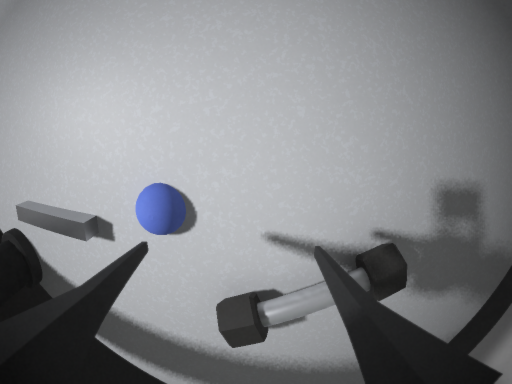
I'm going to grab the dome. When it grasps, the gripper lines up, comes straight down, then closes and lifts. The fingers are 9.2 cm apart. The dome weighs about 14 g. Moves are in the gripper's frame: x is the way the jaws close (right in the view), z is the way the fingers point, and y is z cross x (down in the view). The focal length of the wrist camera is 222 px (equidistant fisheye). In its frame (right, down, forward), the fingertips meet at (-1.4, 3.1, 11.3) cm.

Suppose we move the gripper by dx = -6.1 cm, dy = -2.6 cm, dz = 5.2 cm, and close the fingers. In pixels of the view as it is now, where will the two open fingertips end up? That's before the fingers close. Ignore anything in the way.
(106, 181) and (213, 182)

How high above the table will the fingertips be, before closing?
1.7 cm

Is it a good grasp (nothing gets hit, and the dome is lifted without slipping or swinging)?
No.

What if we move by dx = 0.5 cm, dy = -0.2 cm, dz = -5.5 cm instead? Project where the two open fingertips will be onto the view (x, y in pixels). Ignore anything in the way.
(104, 307) and (368, 315)
